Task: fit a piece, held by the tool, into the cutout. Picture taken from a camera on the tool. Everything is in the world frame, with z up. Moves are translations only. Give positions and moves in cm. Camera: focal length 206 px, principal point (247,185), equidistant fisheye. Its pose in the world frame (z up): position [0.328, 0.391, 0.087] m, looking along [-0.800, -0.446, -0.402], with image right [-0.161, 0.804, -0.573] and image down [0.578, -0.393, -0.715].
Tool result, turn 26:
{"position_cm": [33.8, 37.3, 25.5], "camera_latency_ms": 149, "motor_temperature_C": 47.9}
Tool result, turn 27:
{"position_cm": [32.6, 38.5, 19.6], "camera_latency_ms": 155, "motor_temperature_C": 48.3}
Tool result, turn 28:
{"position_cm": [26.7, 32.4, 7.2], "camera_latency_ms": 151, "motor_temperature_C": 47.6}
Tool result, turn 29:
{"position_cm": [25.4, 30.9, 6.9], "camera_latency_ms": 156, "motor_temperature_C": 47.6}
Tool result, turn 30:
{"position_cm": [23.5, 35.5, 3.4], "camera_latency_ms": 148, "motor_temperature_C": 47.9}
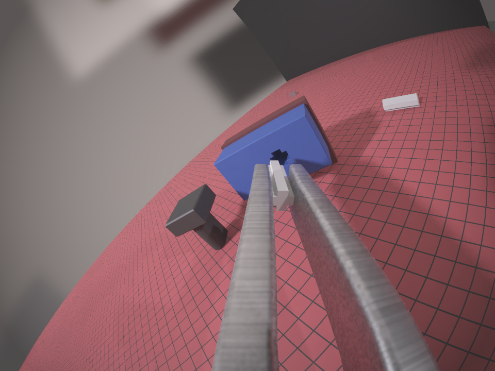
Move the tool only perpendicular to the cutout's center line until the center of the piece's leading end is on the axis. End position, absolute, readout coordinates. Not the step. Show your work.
Now at [23.5, 35.5, 3.4]
Move by [0.0, 0.3, -0.1]
x: 23.5 + 0.0 = 23.5
y: 35.5 + 0.3 = 35.8
z: 3.4 - 0.1 = 3.3
Answer: [23.5, 35.8, 3.3]

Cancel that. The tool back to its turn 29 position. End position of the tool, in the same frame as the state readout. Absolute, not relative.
[25.4, 30.9, 6.9]
